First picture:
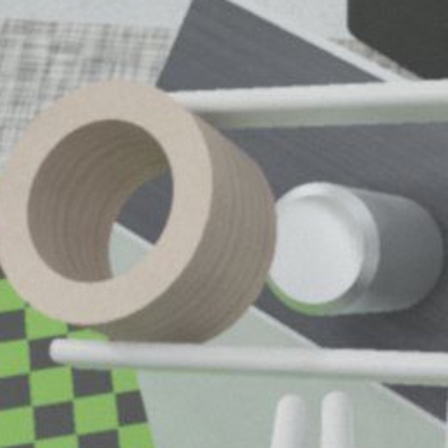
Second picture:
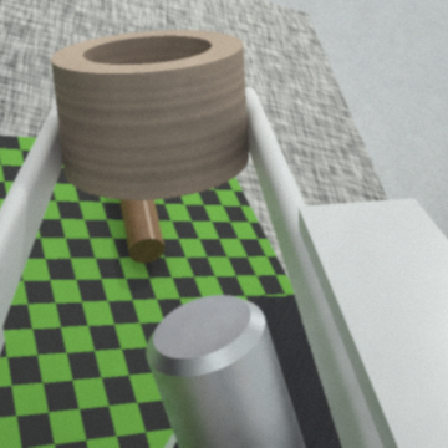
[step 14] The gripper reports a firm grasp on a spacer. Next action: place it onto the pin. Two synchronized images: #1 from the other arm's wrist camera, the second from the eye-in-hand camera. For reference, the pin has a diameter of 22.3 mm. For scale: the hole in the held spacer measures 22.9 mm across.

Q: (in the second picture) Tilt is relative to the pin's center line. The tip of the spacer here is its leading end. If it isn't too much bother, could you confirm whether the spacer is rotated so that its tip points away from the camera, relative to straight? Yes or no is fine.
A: Yes
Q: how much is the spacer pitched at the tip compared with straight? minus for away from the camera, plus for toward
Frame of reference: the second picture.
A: -3°
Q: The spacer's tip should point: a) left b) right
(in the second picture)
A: b
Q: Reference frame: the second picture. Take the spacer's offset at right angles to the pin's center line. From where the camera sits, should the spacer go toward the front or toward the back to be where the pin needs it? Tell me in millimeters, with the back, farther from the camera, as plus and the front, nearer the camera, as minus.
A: -9.7 mm
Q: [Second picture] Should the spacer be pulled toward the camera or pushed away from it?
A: pulled
